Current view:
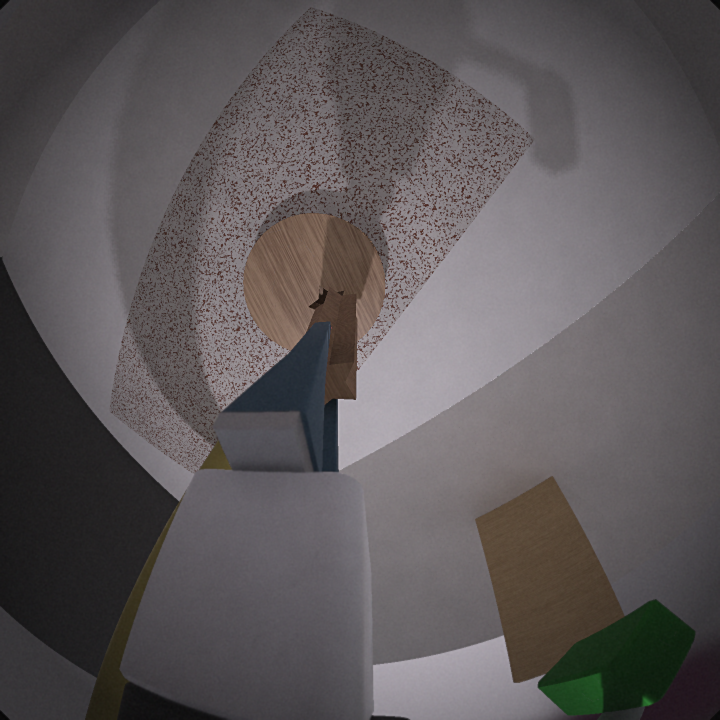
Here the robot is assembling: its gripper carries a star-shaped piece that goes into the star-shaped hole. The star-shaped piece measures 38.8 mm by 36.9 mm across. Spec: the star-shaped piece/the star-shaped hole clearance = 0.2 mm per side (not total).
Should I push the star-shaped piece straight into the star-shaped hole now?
Not yet. Swing the star-shaped piece's back end 3 degrees to the left and 6 degrees toward the top of the picture, pivoting on its tip. Twist it 4 degrees anticlockwise, as seen from its back end. Move the star-shaped piece 12.7 mm to the left and 3.8 mm toward the bottom of the picture. Then push it straight in.
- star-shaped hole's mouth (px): [328, 304]
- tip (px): [338, 307]
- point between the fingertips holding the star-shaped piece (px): [327, 356]
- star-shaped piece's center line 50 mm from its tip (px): [334, 329]
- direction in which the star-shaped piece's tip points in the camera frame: [0.00, -0.48, 0.88]
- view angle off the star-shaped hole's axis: 15 degrees
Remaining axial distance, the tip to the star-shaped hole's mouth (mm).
Can't tell exactly at this size: about 9 to 41 mm. A closer look would settle it.
